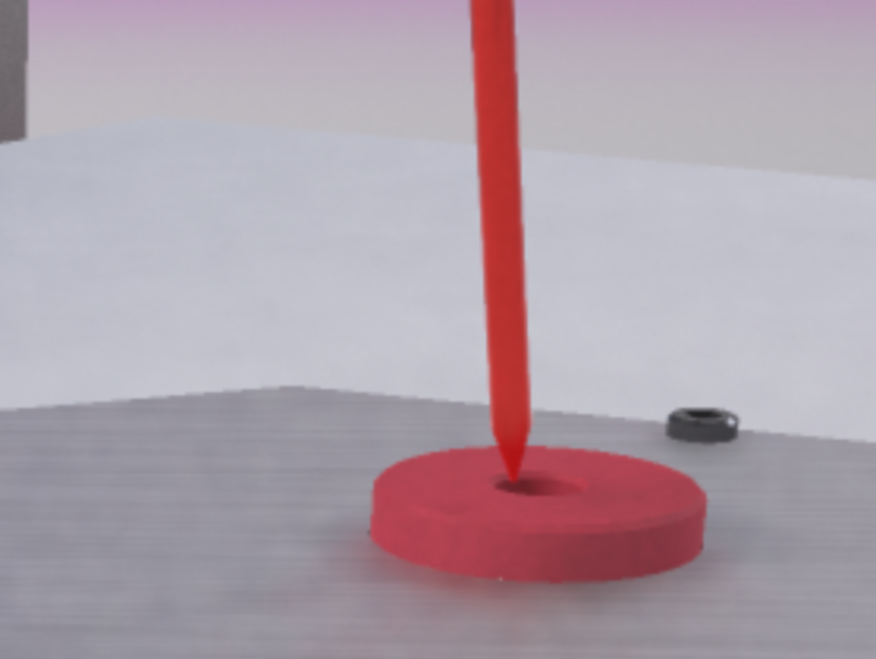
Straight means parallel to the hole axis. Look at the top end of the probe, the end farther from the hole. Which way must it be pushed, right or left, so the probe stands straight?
Right

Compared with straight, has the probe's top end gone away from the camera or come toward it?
Toward

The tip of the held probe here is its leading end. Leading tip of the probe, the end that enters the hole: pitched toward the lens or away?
Away

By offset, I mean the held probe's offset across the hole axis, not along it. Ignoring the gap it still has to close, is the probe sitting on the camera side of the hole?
Yes

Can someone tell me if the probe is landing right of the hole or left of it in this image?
It's landing left of it.
